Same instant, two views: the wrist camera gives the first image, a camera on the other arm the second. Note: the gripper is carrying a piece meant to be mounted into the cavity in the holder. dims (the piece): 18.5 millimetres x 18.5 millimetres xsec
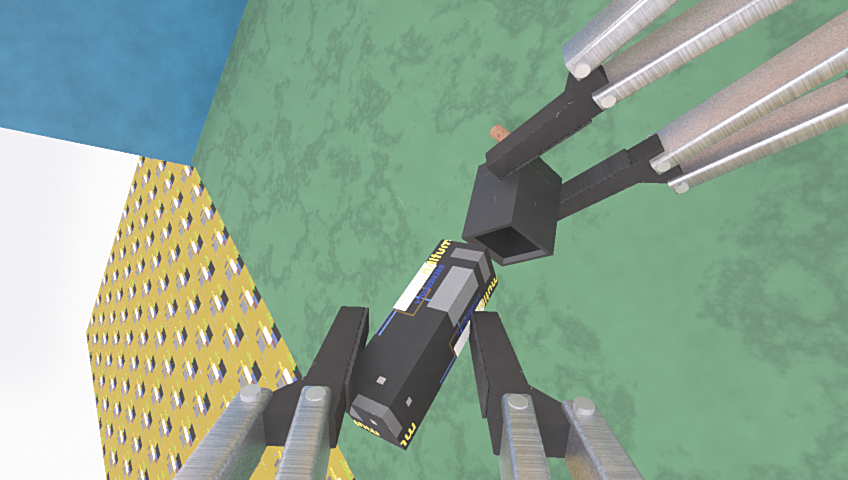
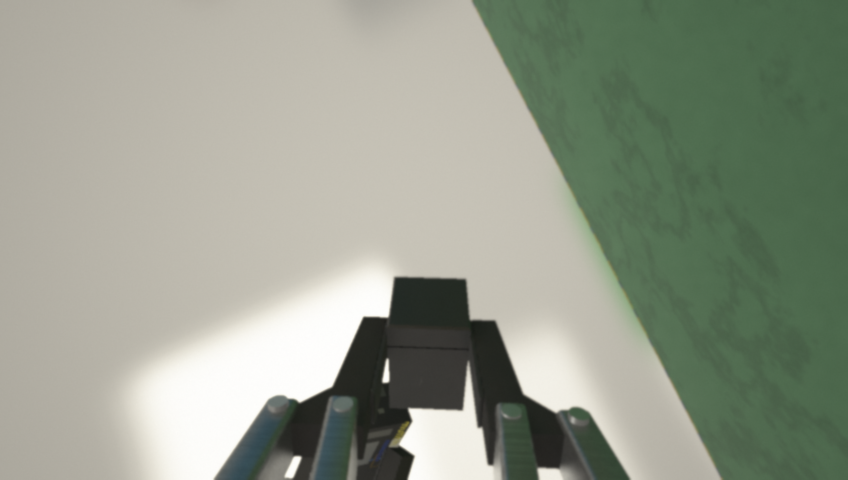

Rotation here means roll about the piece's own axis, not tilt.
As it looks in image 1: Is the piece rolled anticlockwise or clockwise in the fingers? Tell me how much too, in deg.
Anticlockwise, 21.8°
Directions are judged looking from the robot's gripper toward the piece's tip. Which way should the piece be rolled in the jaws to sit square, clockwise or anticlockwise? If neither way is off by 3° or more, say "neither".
Clockwise
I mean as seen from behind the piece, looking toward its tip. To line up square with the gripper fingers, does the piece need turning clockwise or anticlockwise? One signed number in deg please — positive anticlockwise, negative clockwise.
-21.8
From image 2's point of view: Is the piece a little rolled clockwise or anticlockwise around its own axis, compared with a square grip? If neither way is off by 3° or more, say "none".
Clockwise
